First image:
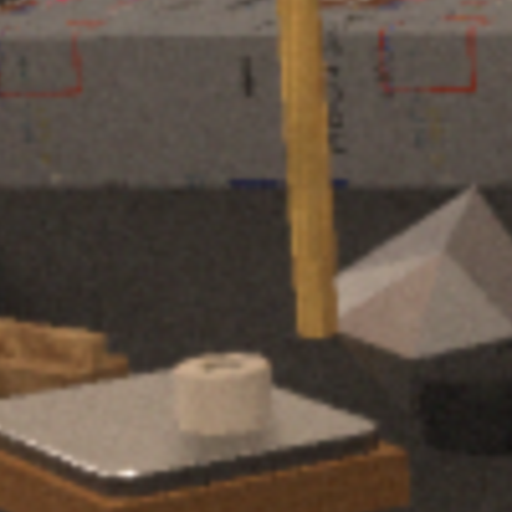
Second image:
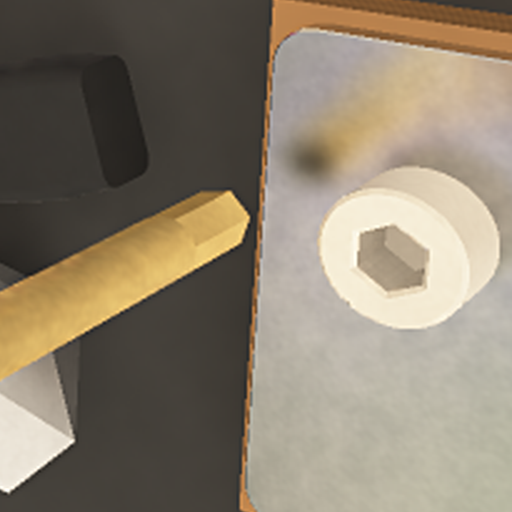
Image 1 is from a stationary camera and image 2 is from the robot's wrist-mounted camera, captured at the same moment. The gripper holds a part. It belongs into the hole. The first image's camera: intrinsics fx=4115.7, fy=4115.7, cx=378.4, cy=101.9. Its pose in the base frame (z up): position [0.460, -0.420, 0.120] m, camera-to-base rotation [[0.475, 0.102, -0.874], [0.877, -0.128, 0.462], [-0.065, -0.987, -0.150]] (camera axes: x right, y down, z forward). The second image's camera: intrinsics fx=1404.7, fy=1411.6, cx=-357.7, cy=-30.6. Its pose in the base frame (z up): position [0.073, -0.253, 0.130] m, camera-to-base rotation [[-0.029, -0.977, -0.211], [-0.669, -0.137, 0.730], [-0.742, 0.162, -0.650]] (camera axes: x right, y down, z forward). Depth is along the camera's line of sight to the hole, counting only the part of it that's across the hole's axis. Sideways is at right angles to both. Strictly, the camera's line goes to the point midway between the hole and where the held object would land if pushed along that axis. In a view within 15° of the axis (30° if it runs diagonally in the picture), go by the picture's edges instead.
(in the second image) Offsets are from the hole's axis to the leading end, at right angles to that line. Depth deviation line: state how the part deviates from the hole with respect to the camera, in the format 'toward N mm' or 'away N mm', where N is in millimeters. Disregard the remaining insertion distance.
away 8.5 mm
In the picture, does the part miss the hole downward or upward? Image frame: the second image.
It misses upward in the picture.
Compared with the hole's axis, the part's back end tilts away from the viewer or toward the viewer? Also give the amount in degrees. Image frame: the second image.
2° toward
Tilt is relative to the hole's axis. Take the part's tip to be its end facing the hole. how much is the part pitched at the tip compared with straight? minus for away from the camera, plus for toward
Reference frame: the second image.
-2°
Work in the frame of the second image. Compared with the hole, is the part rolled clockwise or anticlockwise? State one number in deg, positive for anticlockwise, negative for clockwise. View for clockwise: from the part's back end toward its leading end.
-14
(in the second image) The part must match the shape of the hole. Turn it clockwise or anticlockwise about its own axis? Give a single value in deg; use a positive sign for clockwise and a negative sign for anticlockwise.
-14
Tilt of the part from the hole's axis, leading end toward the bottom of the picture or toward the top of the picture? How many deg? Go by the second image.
1° down
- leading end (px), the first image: (318, 334)
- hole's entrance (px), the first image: (222, 364)
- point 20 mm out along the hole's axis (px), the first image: (210, 199)
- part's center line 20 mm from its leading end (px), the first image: (308, 171)
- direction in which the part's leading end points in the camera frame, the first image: [0.06, 0.98, 0.18]
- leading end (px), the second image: (222, 216)
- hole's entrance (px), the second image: (388, 260)
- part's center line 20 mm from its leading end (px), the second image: (101, 281)
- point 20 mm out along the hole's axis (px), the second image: (276, 344)
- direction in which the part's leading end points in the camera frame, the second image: [0.74, -0.13, 0.66]
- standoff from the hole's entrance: 1.7 mm
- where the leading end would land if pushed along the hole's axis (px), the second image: (231, 211)
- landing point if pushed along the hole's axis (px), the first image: (319, 348)
